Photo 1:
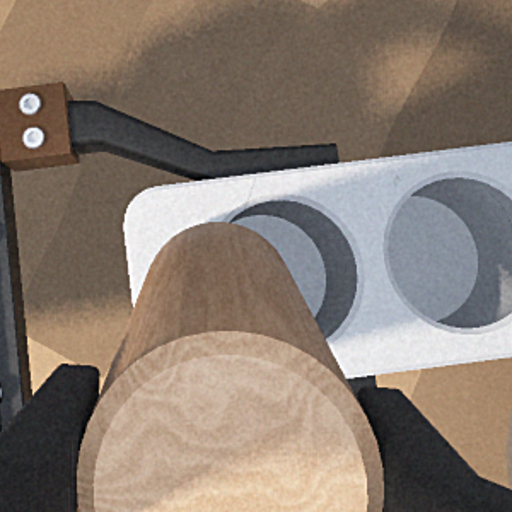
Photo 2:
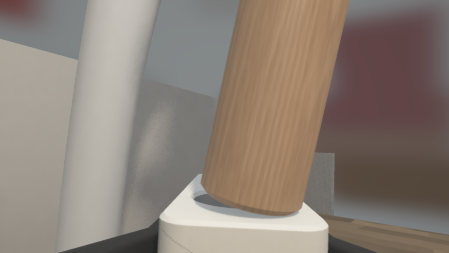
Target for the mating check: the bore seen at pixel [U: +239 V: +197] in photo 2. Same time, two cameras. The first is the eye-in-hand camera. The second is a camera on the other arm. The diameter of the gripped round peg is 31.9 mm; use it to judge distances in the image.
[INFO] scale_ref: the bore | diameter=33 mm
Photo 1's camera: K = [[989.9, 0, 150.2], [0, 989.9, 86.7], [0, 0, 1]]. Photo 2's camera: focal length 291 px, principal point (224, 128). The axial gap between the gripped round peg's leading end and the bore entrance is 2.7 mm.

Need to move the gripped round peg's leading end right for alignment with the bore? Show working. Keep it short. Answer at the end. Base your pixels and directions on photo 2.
Tip at (249, 198), bore at (239, 197)
Gap along the axis ≈ 2.7 mm
Pushed straight in, it lands at (248, 207)
Its miss has a component of 9.7 px right
Scale that way ≈ 2.97 px/mm
Offset = 9.7 / 2.97 = 3.3 mm
Answer: no

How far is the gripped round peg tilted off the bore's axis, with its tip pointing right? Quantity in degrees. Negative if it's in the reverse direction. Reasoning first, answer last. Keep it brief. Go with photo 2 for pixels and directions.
Tip at (249, 198)
50 mm back along its center line: (284, 39)
If it were straight, that would be at (255, 39)
The difference has a component of 28.1 px right
At about 3.23 px/mm, that's 28.1 / 3.23 = 8.7 mm
Its back end leans asin(8.7 / 50) = 10° that way, so its tip points left
Answer: -10

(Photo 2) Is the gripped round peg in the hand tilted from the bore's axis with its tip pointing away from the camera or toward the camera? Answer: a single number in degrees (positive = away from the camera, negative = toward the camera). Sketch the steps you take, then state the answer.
If it were straight, the gripped round peg would be seen about 79° from end-on
It's seen about 76° from end-on
Its back end leans 79 - 76 = 3° toward the camera, so its tip points away from the camera
Answer: 3

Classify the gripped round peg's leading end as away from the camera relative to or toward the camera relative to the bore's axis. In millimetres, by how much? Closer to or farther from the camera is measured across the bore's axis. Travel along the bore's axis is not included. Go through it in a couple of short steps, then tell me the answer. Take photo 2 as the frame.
Tip at (249, 198), bore at (239, 197)
Gap along the axis ≈ 2.7 mm
Pushed straight in, it lands at (248, 207)
Its miss has a component of 9.2 px toward the camera
Scale that way ≈ 0.62 px/mm
Offset = 9.2 / 0.62 = 14.8 mm
Answer: toward, 14.8 mm

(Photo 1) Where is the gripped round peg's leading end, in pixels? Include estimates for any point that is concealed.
(218, 294)

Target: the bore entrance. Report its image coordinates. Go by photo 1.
(283, 274)

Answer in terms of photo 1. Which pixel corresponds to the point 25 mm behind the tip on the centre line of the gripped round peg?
(219, 318)

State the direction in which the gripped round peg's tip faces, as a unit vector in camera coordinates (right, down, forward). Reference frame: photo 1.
[0.06, 0.03, 1.00]

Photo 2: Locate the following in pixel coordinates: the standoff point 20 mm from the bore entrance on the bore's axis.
(241, 142)

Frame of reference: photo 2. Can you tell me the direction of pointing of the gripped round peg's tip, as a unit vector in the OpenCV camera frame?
[-0.21, 0.98, 0.04]

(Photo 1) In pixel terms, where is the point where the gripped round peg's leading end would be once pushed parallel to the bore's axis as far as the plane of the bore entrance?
(217, 294)
